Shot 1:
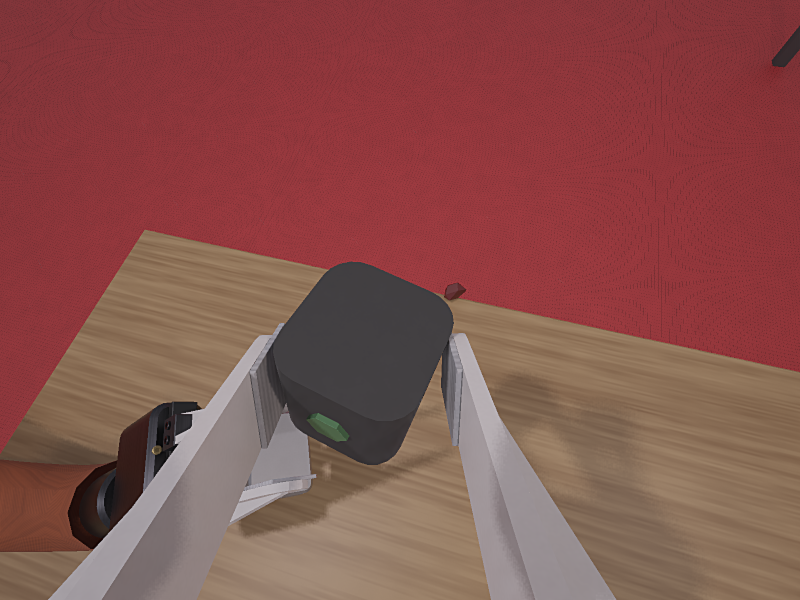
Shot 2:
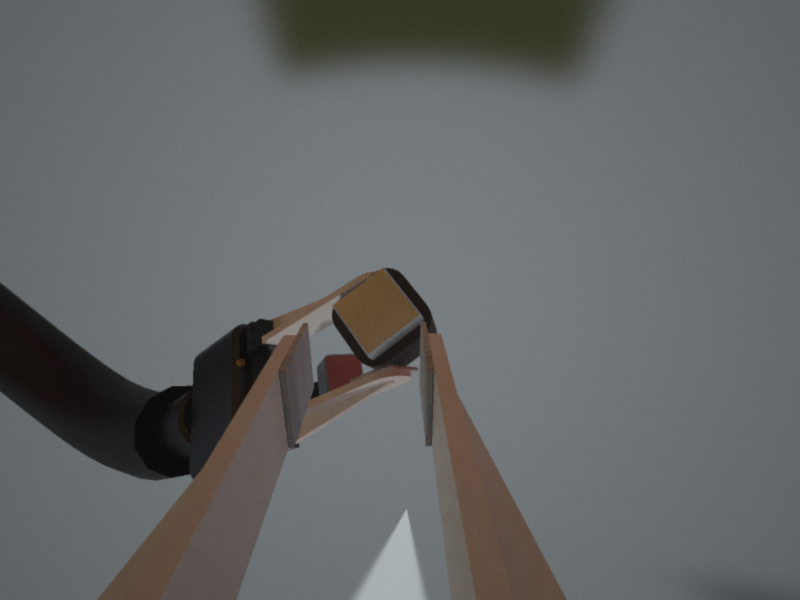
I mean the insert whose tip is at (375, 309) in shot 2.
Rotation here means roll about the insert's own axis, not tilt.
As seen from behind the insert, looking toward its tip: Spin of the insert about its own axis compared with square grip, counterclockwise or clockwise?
clockwise
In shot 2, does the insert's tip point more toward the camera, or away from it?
toward
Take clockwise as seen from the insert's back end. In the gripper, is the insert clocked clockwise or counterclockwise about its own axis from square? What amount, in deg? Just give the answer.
clockwise, 25°
